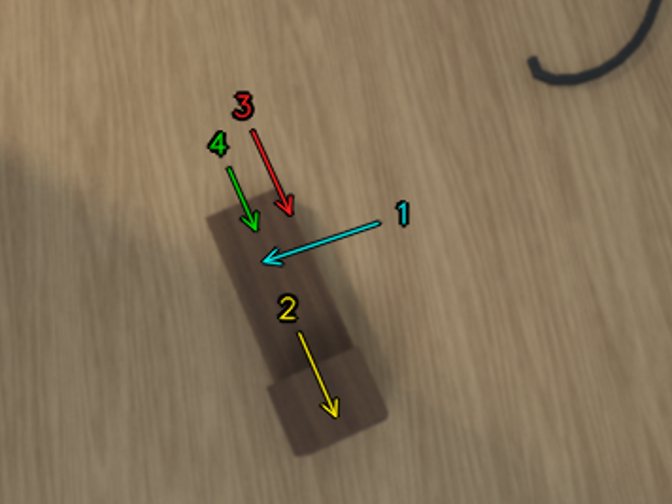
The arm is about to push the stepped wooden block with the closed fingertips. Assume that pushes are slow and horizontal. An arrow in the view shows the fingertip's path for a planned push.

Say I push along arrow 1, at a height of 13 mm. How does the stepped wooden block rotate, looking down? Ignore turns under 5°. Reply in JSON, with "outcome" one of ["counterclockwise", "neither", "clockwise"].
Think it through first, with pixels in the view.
The push goes from [378, 223] to [264, 261].
In the view, it goes mostly left.
The center of mass is at [306, 346].
The push's line passes above the center of mass.
Pushing left, above the center of mass, turns it counterclockwise.
Answer: {"outcome": "counterclockwise"}
